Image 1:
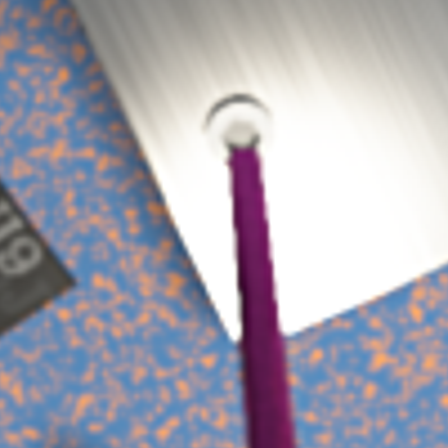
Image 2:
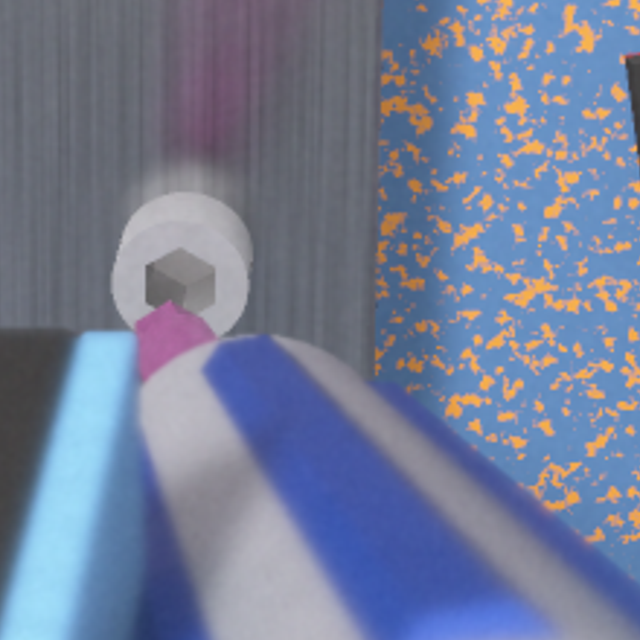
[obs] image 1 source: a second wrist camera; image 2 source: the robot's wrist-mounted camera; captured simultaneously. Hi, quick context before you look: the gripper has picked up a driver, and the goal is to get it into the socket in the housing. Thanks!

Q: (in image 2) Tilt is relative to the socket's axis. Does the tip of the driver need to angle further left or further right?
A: Further right
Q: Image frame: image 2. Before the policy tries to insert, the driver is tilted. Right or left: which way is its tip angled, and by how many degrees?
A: Left, 4 degrees
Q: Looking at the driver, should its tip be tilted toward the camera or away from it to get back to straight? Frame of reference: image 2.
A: toward
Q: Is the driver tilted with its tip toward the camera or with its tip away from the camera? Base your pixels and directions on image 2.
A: It's tilted 20° with its tip away from the camera.
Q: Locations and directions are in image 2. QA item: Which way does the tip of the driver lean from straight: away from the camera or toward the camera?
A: The tip leans 20° away from the camera.
